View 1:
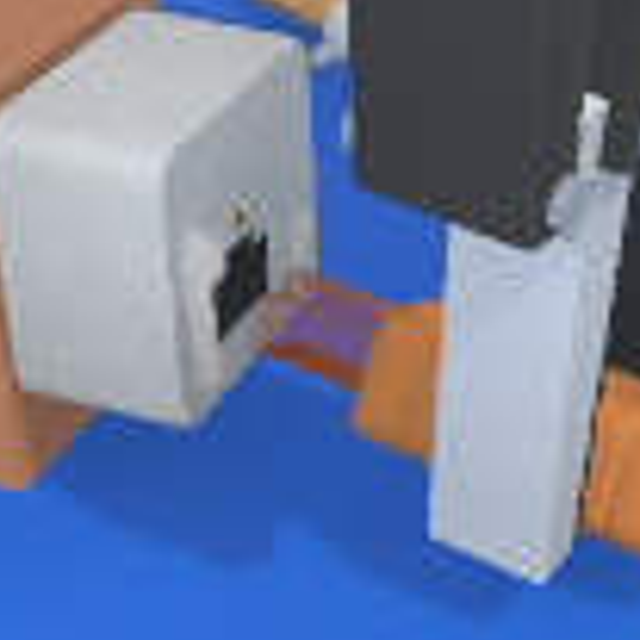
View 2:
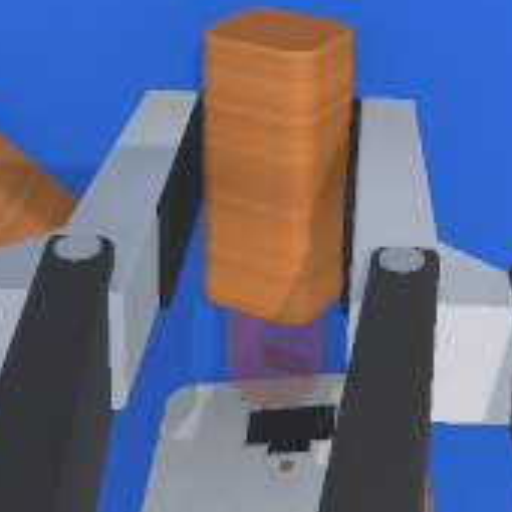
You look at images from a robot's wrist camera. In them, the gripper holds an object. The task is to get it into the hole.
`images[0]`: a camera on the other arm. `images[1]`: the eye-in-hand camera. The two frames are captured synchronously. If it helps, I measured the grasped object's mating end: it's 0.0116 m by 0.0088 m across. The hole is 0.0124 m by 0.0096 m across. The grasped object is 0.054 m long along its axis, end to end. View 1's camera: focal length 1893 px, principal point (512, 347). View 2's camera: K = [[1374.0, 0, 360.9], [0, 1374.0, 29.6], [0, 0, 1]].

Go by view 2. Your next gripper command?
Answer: Tilt the object's back end 9° to the left and 4° toward the viewer, pivoting on its tip. Turn it 26° anticlockwise, as seen from its back end. Move the object 1.5 mm to the right and 4.6 mm toward the viewer. Then guide it straight in.
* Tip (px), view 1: (281, 315)
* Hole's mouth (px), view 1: (241, 287)
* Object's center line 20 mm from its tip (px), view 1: (434, 379)
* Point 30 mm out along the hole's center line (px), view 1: (494, 343)
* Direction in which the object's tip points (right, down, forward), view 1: [-0.88, -0.35, 0.33]
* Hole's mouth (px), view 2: (291, 424)
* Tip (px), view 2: (274, 386)
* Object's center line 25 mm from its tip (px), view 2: (276, 228)
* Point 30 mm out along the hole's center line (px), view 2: (261, 243)
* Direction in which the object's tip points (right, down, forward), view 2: [-0.03, 0.95, 0.31]
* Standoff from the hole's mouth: 3.5 mm
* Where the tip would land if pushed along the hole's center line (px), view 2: (277, 405)
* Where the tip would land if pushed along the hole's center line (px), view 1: (253, 309)
